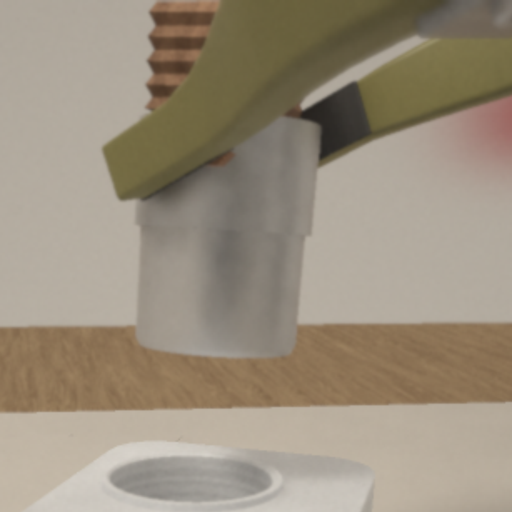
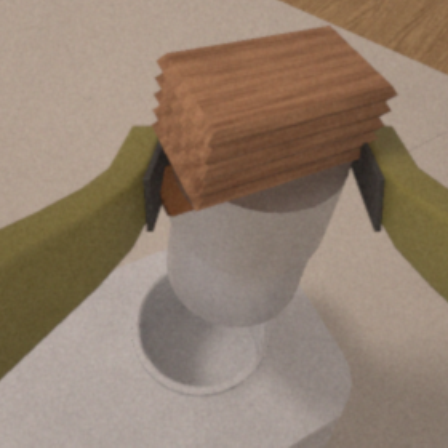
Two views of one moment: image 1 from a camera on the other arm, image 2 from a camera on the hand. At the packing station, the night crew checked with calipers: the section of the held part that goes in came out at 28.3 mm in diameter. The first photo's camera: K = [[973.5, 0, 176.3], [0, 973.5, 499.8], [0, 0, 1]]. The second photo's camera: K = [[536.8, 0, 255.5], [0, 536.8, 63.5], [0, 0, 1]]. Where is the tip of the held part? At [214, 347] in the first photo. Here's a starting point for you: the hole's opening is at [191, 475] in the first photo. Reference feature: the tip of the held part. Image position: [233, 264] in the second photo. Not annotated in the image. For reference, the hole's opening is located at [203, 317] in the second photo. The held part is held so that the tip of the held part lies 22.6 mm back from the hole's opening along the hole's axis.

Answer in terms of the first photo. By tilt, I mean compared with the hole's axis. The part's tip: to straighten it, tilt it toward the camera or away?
Away, by 3°.

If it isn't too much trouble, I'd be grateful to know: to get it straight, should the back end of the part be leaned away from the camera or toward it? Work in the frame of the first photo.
Toward

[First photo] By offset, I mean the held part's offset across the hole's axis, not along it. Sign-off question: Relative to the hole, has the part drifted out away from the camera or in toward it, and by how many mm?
Out away from the camera, 4 mm

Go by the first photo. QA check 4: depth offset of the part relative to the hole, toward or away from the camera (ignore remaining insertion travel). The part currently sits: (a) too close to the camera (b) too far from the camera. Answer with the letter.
b

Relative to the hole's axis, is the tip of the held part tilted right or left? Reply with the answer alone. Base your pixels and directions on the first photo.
left

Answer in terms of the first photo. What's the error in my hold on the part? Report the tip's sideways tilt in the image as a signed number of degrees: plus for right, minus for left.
-2°
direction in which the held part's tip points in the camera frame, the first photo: [-0.06, 0.96, 0.26]
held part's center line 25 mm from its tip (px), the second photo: [252, 187]
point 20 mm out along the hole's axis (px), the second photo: [206, 270]
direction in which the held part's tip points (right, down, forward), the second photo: [-0.17, 0.79, 0.59]
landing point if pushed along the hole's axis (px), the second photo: [226, 318]
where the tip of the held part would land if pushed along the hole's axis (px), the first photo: [211, 469]

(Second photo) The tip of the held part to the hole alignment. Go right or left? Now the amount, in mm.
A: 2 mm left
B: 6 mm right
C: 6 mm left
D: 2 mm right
C

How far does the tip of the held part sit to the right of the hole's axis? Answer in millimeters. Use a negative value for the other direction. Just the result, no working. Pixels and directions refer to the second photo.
6
